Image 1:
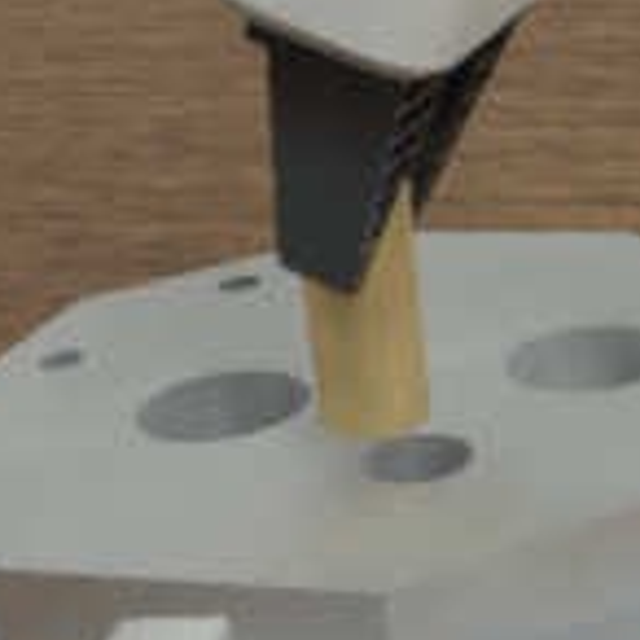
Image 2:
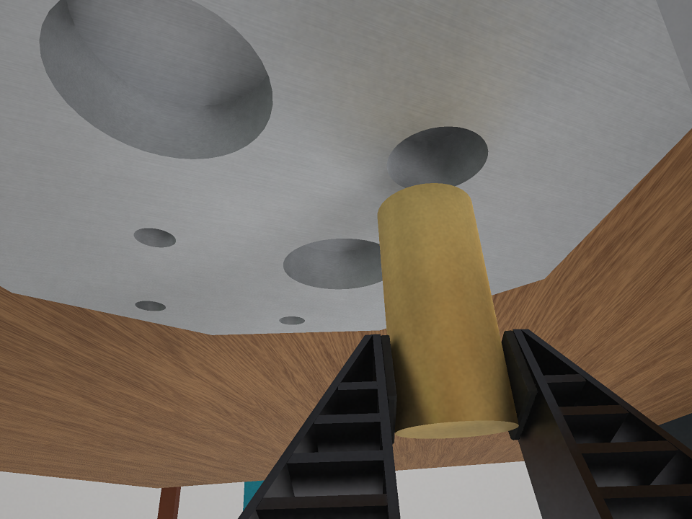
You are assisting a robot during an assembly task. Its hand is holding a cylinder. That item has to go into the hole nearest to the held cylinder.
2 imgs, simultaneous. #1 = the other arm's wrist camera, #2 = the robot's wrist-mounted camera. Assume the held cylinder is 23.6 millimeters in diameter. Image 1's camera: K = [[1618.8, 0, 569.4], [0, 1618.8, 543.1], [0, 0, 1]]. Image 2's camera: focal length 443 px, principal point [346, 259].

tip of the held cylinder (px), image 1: [375, 415]
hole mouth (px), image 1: [417, 458]
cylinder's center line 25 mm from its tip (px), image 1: [363, 305]
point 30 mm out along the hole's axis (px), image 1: [398, 326]
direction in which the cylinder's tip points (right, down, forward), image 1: [0.05, 0.87, 0.49]
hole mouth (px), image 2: [436, 162]
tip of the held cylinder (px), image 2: [424, 212]
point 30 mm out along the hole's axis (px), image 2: [453, 274]
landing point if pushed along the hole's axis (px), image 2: [420, 185]
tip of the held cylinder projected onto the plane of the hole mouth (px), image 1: [381, 451]
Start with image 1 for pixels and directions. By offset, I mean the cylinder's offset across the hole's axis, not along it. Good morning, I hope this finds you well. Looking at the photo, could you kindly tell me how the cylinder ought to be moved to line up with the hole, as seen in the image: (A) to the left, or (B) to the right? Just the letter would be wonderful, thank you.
B
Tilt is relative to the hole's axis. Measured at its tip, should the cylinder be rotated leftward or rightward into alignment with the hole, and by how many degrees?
Rightward, 2°
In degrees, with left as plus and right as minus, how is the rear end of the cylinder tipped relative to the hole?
-2°
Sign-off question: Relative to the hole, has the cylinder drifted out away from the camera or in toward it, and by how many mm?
Out away from the camera, 6 mm
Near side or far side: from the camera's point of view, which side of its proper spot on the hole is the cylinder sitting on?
Far side
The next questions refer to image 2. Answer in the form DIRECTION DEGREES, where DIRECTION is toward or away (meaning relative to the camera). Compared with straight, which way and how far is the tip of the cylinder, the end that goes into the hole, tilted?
away 2
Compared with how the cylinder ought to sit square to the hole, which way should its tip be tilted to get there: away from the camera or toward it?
Toward it
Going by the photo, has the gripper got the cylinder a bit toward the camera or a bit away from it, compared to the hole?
A bit away from the camera, 8 mm.
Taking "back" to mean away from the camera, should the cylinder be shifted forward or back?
forward
